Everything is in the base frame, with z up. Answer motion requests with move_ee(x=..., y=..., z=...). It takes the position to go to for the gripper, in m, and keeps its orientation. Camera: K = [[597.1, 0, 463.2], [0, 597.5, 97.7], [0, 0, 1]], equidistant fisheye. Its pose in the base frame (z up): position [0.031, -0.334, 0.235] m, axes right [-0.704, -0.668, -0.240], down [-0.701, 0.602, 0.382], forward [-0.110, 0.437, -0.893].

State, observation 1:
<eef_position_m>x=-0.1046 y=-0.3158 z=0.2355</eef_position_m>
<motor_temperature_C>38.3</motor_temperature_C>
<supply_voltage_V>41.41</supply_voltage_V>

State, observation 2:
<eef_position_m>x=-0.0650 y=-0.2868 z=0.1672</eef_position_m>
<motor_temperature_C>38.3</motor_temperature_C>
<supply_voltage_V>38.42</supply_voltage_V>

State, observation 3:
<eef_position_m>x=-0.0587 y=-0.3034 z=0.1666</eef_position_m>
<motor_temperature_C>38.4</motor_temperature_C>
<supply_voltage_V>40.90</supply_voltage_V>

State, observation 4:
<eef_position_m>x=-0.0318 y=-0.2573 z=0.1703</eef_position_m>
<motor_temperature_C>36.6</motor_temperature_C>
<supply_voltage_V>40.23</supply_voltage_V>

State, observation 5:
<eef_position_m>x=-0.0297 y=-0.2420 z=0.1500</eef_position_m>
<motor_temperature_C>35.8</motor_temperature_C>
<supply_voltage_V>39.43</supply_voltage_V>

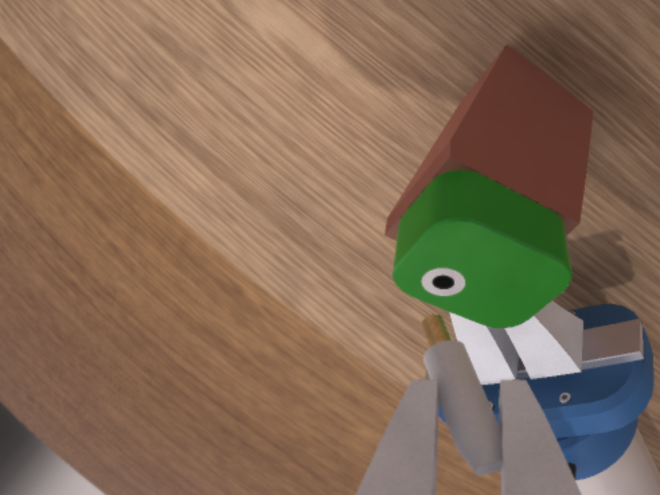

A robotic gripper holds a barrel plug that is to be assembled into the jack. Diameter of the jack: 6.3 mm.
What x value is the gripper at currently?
-0.0297

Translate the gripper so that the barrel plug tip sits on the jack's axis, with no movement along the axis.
move_ee(x=-0.0363, y=-0.2378, z=0.1483)

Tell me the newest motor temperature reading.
35.8 C
